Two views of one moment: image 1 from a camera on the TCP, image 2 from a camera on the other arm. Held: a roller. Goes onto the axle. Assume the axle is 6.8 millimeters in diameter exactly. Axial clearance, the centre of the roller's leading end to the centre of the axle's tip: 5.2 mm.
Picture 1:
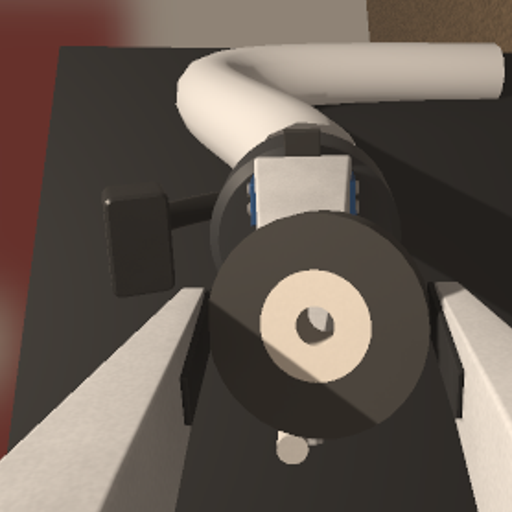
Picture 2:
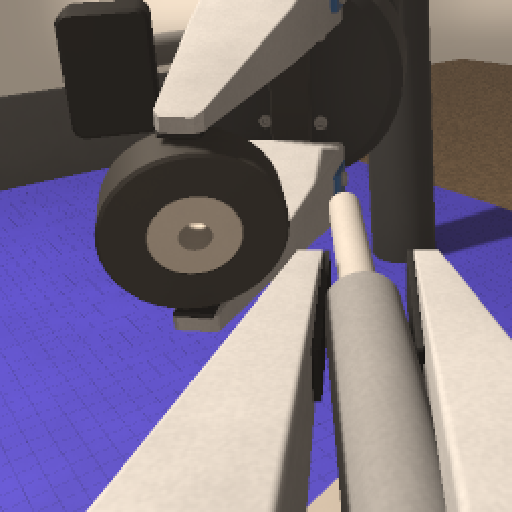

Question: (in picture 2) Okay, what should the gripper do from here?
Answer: Swing the roller's rear end 9° right and 10° farther from the camera, pivoting on its leading end. Shift the roller 31.6 mm right and 10.4 mm closer to the camera. Then slide it straight on.
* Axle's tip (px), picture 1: (292, 449)
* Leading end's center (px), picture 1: (326, 313)
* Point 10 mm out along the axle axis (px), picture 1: (290, 475)
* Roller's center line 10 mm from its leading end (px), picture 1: (317, 323)
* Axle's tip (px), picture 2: (344, 206)
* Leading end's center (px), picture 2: (195, 237)
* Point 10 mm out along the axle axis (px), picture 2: (340, 188)
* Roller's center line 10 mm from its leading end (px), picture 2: (193, 210)
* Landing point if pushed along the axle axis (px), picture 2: (192, 248)
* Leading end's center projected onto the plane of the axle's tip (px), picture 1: (325, 304)
